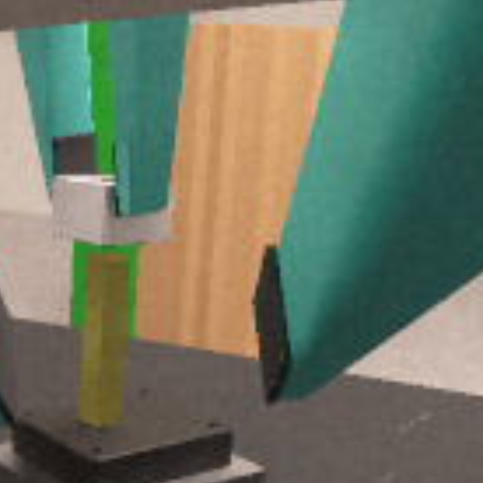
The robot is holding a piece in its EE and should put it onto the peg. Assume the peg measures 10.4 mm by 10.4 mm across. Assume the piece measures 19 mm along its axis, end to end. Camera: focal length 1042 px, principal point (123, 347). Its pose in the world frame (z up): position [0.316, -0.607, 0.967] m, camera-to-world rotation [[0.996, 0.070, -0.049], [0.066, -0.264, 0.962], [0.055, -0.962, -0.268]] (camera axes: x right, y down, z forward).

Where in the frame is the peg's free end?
(108, 253)

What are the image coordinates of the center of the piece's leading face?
(110, 238)

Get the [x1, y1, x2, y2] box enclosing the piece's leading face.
[49, 232, 171, 246]

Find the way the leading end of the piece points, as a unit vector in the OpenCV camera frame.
[-0.05, 0.97, 0.22]

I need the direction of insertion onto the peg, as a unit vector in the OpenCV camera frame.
[-0.05, 0.96, 0.27]

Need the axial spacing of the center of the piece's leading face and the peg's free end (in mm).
5

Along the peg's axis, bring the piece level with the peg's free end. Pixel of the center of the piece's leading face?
(109, 253)

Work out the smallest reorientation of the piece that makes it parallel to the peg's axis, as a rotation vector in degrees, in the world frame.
[3, 0, 0]

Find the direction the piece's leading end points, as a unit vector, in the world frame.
[0.00, -0.04, -1.00]

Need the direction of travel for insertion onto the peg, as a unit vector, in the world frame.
[0.00, 0.00, -1.00]

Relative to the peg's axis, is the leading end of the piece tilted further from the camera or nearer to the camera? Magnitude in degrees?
3° nearer

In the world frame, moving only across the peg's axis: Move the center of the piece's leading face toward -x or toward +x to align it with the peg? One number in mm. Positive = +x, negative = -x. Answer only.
0

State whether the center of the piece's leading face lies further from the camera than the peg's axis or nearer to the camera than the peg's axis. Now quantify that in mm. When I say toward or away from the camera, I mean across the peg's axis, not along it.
Unclear from this view: probably between 9 mm nearer and 17 mm further. A closer look or another angle would help.
